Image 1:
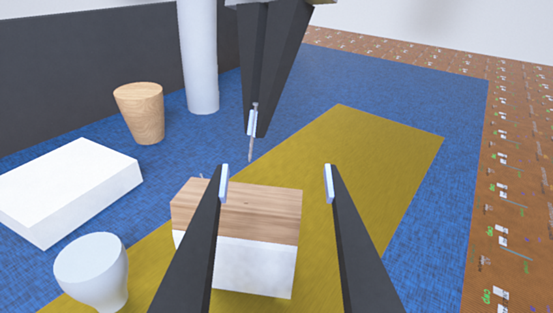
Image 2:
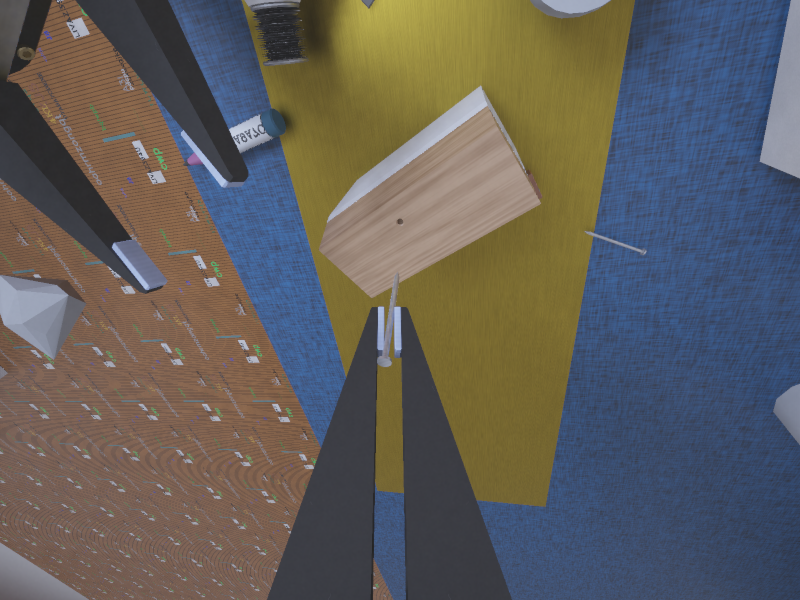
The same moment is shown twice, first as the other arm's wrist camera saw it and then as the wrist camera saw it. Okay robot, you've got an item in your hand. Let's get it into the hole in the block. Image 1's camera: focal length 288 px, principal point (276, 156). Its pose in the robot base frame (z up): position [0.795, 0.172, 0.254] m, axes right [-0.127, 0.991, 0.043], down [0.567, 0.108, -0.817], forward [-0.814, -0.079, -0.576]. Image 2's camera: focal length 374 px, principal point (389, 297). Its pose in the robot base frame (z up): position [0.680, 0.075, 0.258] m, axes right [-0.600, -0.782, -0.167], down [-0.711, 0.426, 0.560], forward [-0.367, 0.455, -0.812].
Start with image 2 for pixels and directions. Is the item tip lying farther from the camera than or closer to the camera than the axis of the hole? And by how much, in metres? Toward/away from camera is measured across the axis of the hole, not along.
0.002 m farther
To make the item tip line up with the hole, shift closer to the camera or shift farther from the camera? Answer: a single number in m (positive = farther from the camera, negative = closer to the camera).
-0.002
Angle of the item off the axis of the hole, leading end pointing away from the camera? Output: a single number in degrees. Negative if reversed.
-3
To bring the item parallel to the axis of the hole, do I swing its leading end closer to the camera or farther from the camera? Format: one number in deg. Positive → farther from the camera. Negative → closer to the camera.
3
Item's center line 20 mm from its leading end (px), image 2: (392, 308)
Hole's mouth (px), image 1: (246, 202)
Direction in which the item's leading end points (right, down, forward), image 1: [-0.15, 0.90, 0.42]
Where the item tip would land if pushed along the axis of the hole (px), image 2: (400, 225)
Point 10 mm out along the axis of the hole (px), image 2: (399, 234)
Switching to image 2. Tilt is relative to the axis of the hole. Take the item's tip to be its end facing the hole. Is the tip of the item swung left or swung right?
It's swung right.
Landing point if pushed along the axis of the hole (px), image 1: (247, 202)
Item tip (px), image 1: (249, 162)
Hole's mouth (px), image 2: (400, 222)
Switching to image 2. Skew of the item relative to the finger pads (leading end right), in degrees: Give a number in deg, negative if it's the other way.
7
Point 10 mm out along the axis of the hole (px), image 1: (246, 191)
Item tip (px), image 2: (397, 271)
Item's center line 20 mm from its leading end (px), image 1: (252, 136)
